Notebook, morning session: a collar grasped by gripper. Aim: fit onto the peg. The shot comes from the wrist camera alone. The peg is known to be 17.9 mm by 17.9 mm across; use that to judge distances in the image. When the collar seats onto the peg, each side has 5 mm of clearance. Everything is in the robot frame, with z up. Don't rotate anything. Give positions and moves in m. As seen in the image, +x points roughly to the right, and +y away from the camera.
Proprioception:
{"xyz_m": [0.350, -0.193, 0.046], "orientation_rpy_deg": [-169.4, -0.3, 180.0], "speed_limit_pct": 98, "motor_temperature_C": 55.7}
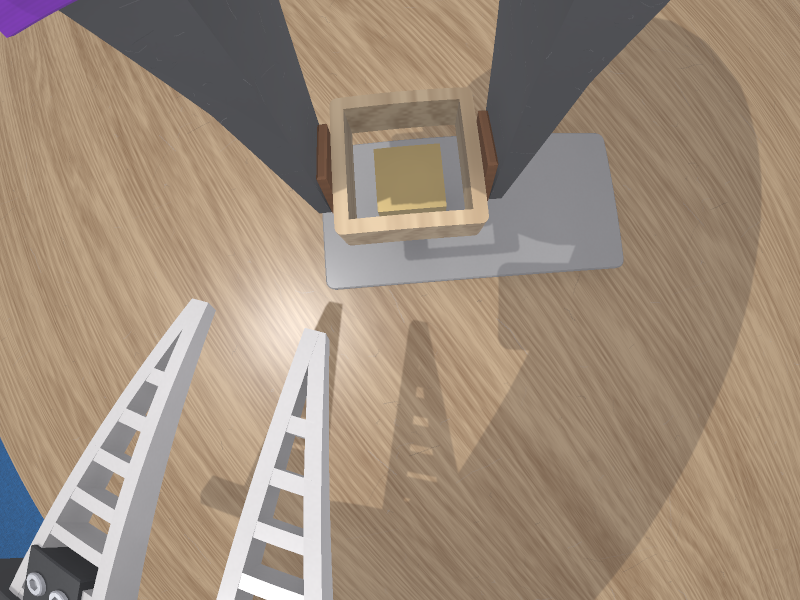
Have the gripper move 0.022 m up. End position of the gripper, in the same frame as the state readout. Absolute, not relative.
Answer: [0.350, -0.193, 0.068]
